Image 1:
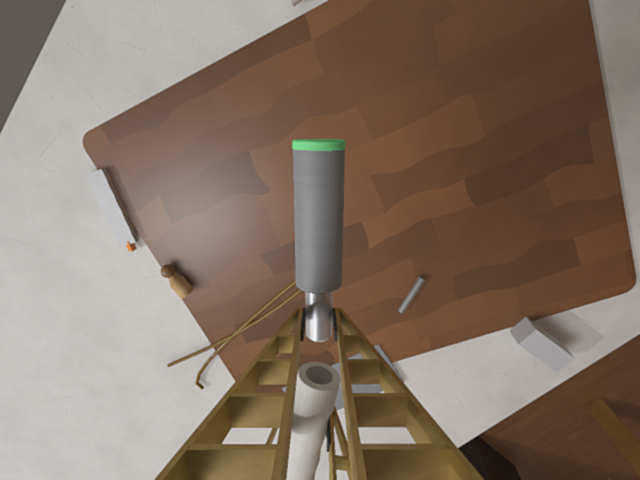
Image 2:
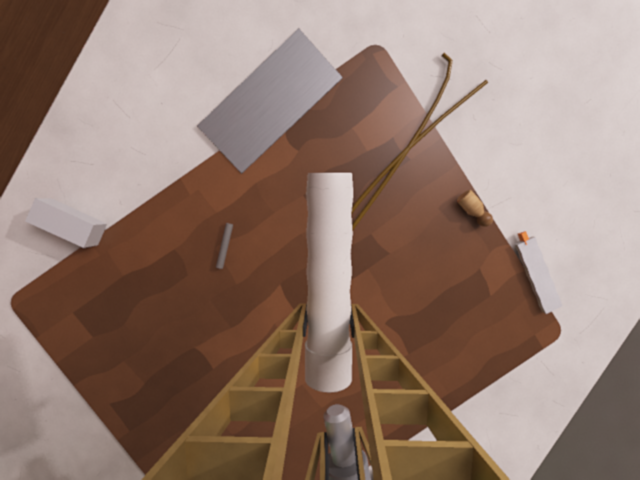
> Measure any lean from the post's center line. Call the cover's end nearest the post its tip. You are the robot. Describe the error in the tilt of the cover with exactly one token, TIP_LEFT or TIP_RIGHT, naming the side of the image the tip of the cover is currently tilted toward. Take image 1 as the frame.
TIP_RIGHT
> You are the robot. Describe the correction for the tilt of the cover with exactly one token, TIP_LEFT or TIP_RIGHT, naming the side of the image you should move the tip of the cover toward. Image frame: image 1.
TIP_LEFT
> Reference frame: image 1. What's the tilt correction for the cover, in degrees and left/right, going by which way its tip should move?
10.5° left
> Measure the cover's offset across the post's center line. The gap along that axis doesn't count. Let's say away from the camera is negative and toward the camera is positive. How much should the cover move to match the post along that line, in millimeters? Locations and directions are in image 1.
-3.2 mm
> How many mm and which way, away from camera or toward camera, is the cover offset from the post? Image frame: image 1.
3.2 mm toward the camera.
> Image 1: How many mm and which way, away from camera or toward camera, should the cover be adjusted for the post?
3.2 mm away from the camera.
